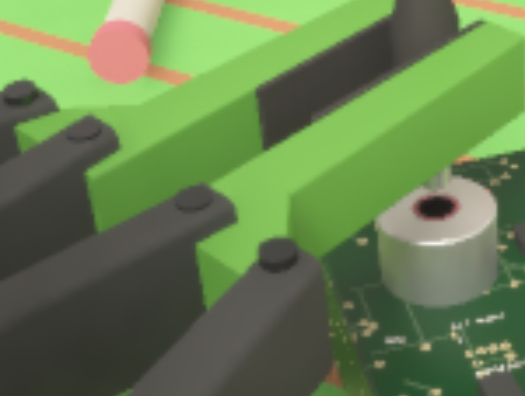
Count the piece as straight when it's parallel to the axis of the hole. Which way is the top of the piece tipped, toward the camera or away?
toward
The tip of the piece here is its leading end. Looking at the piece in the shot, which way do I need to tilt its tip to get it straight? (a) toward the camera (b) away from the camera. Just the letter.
a
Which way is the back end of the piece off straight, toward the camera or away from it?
Toward the camera, by 3°.
